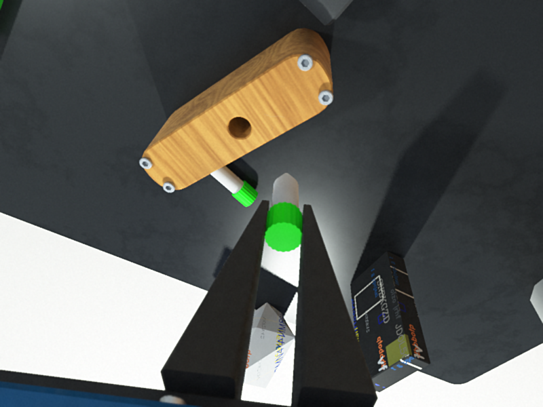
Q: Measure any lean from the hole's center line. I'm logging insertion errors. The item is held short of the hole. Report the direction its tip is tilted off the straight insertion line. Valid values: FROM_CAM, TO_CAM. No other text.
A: FROM_CAM

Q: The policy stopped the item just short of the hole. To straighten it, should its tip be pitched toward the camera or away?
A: Its tip should be pitched toward the camera.

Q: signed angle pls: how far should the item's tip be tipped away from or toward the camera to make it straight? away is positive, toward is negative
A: -5°

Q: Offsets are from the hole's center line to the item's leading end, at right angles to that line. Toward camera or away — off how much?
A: 4.1 mm away from the camera.

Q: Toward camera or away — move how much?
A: 4.1 mm toward the camera.

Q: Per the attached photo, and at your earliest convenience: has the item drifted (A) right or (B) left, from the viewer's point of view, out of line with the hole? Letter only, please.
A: A

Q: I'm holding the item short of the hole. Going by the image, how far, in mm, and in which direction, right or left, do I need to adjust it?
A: 25.4 mm, left

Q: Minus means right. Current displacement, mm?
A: -25.4 mm
